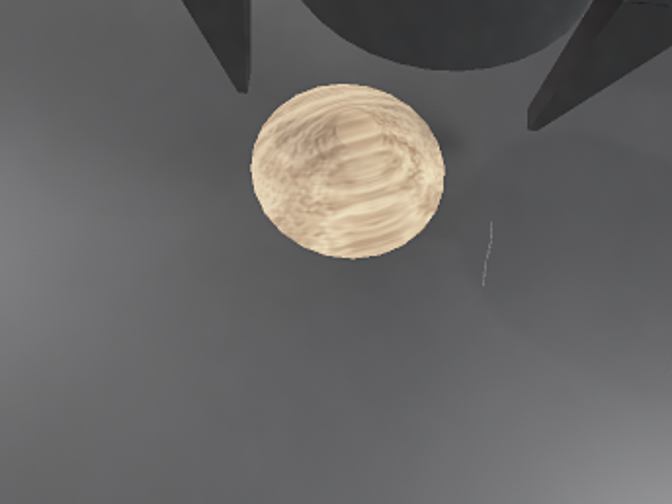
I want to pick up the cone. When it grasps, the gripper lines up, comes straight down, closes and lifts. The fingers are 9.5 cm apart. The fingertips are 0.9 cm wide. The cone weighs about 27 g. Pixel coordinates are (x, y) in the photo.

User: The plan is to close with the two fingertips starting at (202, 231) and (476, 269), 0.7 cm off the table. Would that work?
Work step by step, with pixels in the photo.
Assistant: Way in: clear.
Between the pads: nothing. They close 0.2 cm short of it.
Answer: No
